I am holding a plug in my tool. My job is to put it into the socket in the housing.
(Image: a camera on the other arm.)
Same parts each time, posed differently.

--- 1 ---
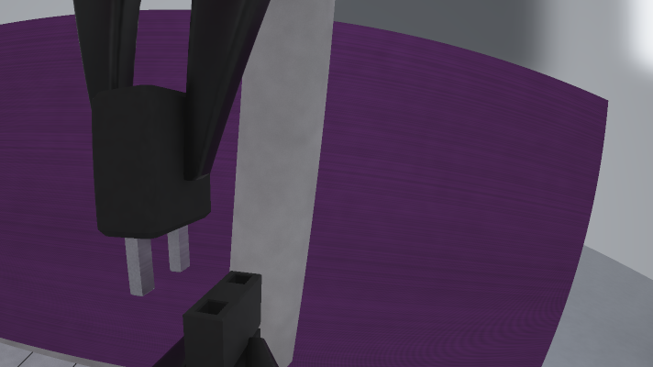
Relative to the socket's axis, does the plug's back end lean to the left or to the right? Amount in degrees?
2° left
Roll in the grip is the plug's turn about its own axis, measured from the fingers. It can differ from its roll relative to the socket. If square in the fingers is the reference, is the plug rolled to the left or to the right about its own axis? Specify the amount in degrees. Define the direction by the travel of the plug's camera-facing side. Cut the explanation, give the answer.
0°
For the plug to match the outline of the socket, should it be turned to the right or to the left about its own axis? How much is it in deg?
1° right
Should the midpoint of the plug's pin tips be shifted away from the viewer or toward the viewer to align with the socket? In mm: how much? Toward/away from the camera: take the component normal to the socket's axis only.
9.5 mm toward
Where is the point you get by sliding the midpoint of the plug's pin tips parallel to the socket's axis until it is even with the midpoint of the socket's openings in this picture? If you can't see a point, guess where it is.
(163, 281)
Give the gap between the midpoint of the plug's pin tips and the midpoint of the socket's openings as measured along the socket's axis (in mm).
0.3

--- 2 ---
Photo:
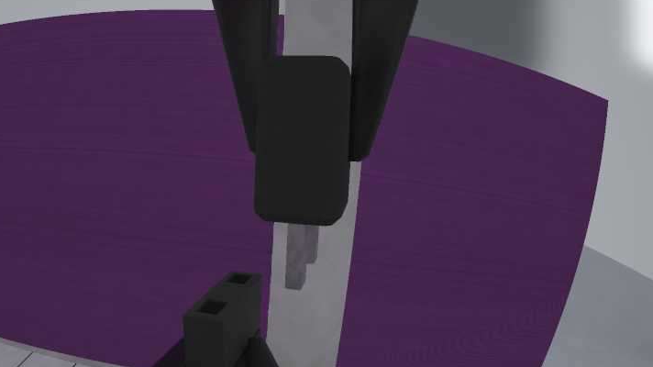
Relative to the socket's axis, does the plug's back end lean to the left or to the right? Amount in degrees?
0°
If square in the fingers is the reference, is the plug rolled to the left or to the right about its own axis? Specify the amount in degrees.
0°
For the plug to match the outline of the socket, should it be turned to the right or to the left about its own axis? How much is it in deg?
0°
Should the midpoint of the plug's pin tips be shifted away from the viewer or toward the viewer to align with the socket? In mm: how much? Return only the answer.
0.4 mm away
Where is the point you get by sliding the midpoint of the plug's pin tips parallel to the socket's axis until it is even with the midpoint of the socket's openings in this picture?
(301, 294)
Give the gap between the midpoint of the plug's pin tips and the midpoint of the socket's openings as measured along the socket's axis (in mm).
6.3

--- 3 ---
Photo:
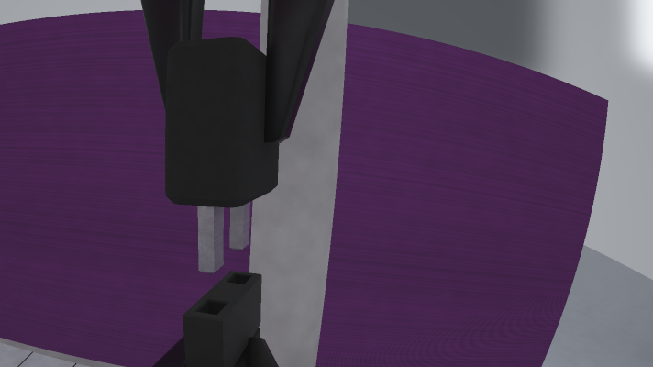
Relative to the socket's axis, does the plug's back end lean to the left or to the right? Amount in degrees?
0°
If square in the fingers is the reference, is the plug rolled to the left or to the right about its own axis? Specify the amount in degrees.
0°
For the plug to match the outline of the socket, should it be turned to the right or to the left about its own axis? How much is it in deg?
0°
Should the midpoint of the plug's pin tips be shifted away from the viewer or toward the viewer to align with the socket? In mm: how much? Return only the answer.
0.0 mm
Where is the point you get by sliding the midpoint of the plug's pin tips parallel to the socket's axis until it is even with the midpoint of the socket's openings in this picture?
(227, 291)
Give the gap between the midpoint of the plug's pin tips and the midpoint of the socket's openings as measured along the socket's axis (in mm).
10.0

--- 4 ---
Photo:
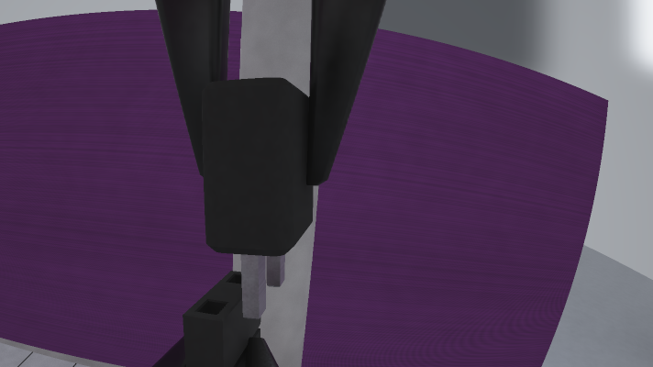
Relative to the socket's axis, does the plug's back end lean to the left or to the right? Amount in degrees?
2° left
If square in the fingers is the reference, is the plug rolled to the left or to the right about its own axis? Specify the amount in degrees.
6° left
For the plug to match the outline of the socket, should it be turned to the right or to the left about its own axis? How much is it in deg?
0°
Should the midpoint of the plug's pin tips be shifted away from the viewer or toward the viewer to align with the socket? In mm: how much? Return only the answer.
4.8 mm away
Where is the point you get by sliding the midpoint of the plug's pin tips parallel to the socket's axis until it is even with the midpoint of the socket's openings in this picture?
(266, 298)
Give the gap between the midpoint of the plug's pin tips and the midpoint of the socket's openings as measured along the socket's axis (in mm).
0.2

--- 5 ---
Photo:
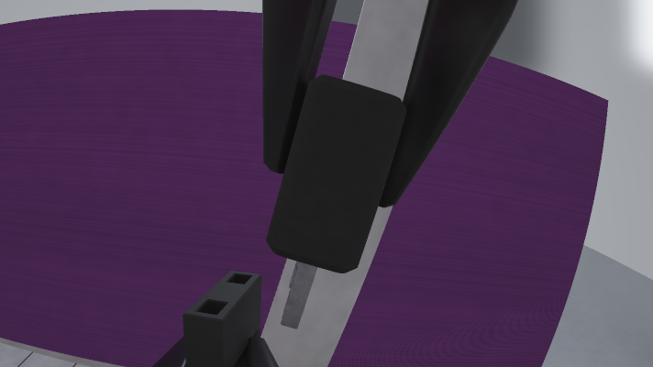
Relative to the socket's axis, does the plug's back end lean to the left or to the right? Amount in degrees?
13° right
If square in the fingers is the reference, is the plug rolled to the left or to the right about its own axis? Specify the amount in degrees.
14° right
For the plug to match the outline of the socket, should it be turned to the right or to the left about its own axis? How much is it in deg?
7° left
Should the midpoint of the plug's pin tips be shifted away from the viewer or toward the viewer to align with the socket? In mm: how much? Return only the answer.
8.4 mm away
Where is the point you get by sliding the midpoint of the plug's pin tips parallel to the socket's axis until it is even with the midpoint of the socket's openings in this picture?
(293, 305)
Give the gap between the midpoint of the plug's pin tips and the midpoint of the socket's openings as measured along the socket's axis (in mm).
0.7

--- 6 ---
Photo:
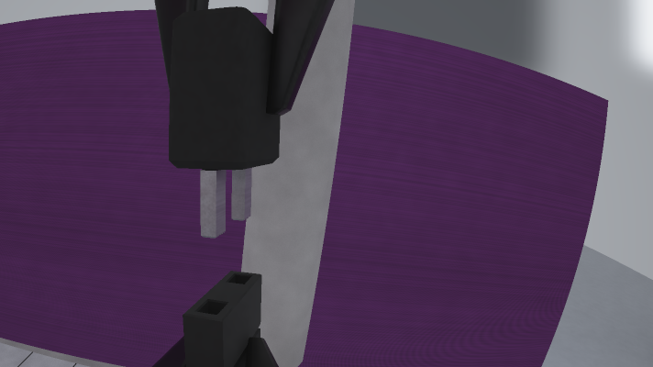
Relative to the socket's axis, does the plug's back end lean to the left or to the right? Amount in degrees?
0°
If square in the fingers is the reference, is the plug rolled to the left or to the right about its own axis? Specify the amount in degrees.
0°
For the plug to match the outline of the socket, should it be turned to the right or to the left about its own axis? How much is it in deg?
0°
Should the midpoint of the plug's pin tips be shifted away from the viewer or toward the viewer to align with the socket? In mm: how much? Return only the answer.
2.6 mm toward
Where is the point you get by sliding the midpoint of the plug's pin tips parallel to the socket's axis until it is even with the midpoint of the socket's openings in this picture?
(228, 287)
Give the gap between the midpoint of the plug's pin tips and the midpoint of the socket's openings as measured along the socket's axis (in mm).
18.0

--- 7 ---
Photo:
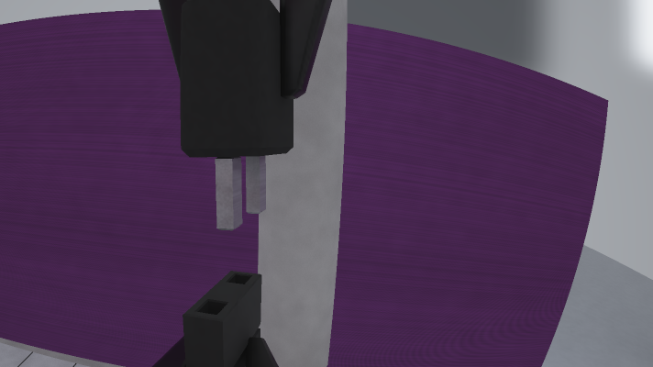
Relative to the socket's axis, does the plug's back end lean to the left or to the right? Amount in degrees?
2° left
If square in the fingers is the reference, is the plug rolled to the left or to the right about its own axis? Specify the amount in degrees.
0°
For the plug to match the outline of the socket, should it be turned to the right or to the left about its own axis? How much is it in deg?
0°
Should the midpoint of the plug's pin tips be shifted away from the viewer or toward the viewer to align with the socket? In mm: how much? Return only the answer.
2.1 mm away
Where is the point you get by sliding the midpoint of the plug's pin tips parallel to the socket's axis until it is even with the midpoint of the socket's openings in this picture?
(243, 294)
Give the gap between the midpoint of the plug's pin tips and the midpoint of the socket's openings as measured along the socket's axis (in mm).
21.0

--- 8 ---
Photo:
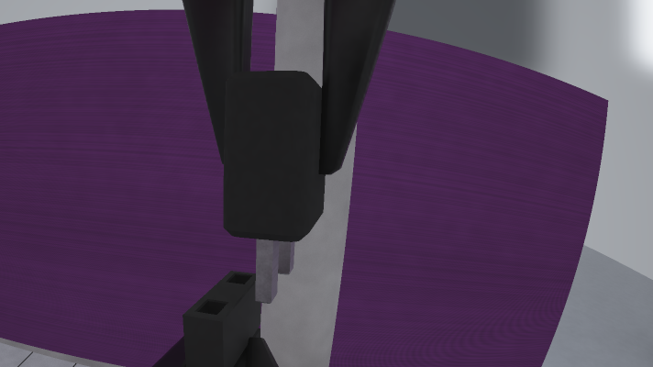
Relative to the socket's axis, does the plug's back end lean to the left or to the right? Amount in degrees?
0°
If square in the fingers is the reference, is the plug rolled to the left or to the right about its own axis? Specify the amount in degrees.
0°
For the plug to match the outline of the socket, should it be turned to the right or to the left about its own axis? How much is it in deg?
0°
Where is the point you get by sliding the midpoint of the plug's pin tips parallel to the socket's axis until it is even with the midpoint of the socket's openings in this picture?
(276, 292)
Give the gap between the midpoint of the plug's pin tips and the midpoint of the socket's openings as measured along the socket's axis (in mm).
2.7
